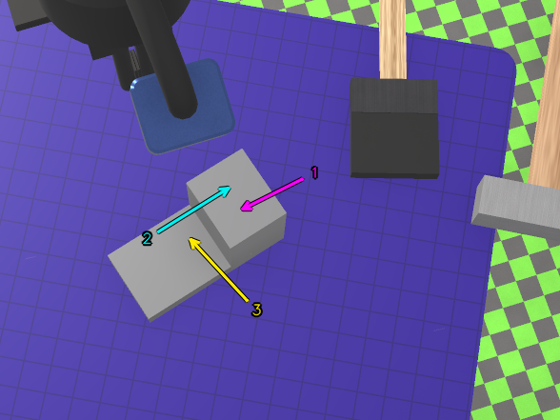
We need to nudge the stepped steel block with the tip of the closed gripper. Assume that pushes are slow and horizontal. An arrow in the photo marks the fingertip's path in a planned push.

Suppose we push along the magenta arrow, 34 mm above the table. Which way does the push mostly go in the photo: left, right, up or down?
left

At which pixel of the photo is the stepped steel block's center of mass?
(220, 224)

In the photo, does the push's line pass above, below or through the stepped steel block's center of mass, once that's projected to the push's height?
Through it

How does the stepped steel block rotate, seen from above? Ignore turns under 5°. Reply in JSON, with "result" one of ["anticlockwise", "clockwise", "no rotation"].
{"result": "no rotation"}
